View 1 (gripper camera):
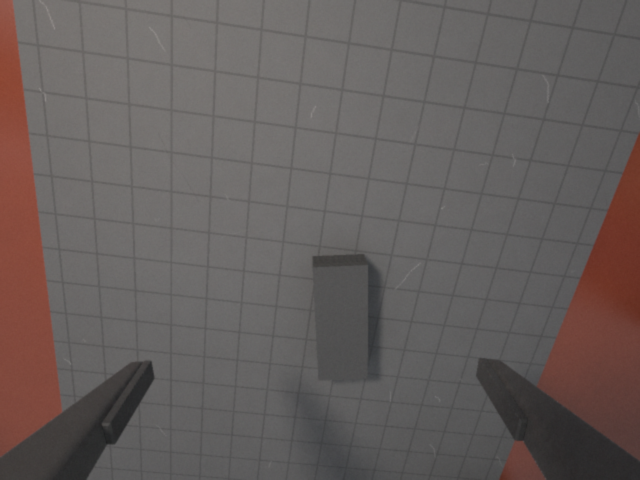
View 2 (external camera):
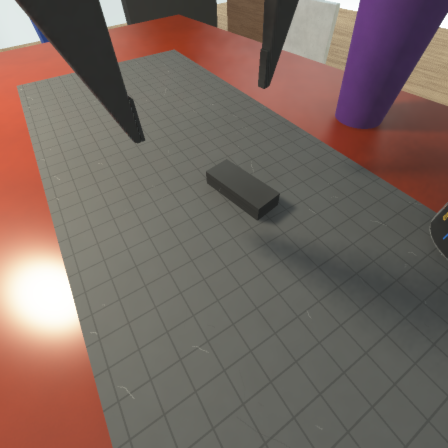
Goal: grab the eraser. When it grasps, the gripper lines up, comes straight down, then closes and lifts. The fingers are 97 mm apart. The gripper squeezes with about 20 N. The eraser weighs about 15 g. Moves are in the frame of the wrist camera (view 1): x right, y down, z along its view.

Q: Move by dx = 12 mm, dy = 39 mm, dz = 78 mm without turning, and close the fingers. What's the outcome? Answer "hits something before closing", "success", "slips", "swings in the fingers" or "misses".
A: misses

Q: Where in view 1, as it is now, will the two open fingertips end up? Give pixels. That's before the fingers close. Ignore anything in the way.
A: (246, 390) and (435, 389)

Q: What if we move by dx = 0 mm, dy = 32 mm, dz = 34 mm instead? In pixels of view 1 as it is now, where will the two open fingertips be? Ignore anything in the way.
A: (193, 419) and (439, 417)

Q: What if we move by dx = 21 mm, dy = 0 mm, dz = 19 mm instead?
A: (238, 349) and (513, 348)

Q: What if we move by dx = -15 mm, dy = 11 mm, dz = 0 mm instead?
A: (105, 405) and (428, 402)

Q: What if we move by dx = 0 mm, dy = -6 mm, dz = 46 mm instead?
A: (202, 315) and (431, 314)

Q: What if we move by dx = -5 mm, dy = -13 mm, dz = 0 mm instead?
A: (135, 326) and (458, 324)

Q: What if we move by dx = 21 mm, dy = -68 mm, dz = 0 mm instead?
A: (225, 142) and (547, 142)
